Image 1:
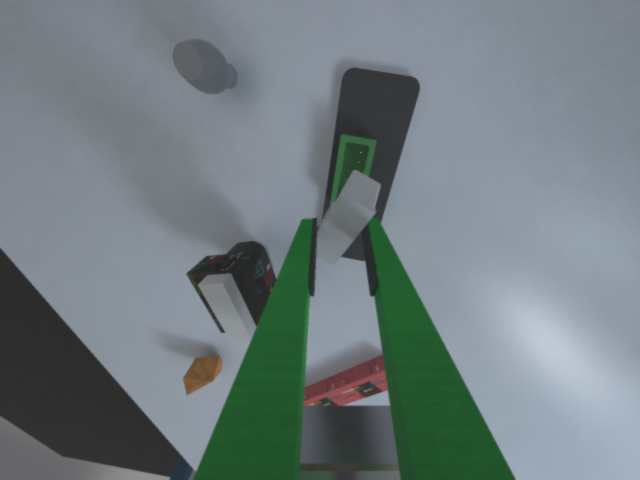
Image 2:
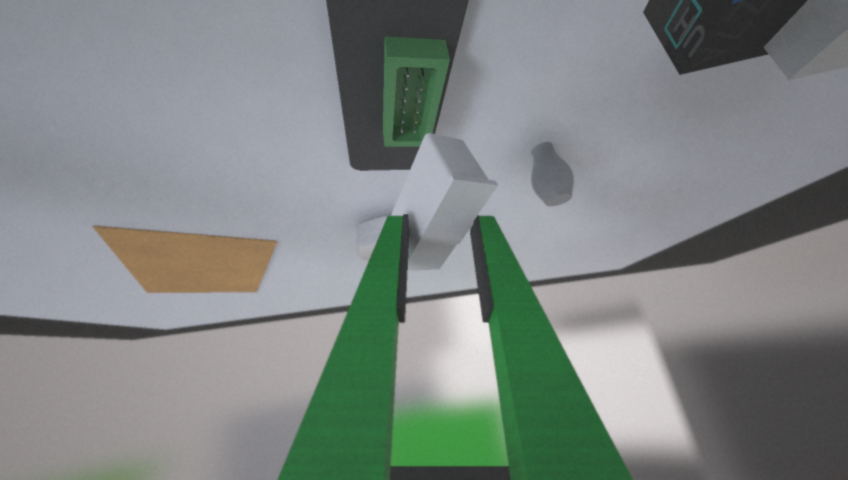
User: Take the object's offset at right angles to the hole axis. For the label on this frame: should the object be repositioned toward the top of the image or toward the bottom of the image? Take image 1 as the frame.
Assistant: Top
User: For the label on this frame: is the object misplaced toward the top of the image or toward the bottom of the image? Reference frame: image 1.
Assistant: Bottom
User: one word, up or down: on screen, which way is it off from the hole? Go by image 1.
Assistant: down
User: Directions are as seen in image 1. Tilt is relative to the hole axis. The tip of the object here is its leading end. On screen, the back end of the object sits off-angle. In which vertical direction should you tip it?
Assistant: Up
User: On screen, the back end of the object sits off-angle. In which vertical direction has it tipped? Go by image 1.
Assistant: Down
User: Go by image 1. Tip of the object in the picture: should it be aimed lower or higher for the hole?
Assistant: lower
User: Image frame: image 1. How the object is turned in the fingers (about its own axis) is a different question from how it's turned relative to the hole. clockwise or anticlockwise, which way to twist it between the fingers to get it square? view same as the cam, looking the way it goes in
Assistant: anticlockwise
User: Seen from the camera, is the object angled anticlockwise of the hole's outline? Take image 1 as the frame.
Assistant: No
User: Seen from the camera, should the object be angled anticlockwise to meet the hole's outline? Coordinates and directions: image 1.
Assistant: Yes
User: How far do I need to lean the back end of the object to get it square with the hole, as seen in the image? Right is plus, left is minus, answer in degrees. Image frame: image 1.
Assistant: 11°
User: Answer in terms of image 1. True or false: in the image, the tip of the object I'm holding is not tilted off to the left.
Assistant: True
